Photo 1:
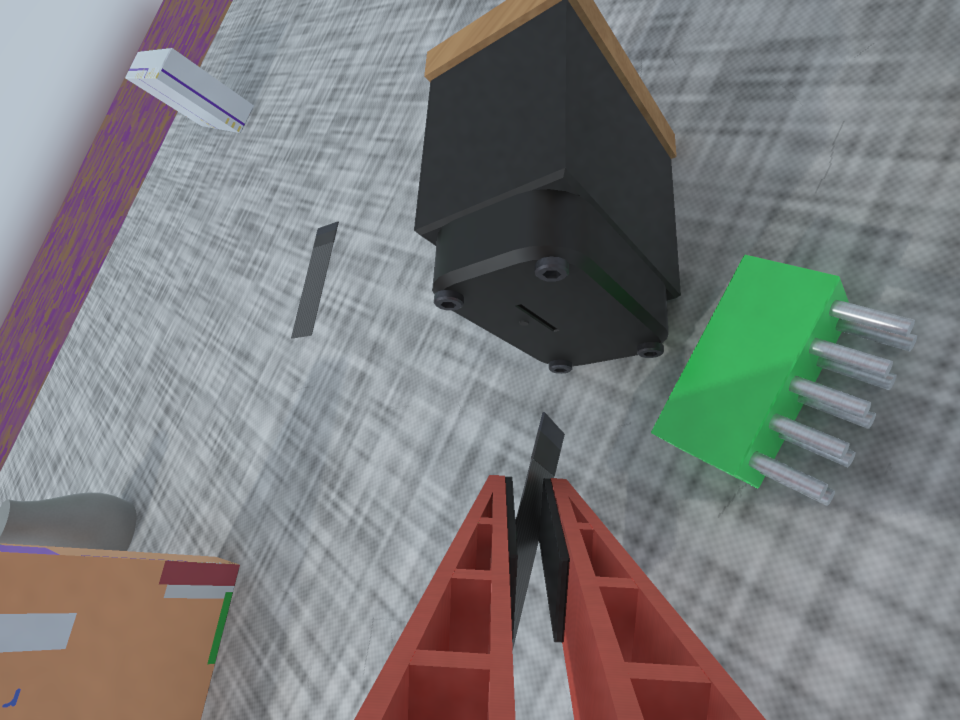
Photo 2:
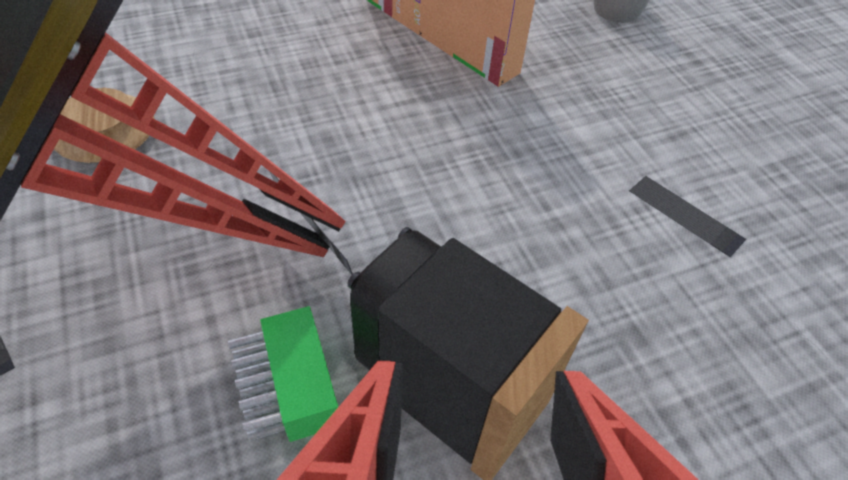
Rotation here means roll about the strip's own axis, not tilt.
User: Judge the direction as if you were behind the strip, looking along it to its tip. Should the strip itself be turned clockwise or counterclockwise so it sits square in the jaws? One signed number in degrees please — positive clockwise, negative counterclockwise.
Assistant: 24
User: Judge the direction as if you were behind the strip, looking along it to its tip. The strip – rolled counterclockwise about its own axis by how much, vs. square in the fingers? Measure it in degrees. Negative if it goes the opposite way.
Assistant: 24
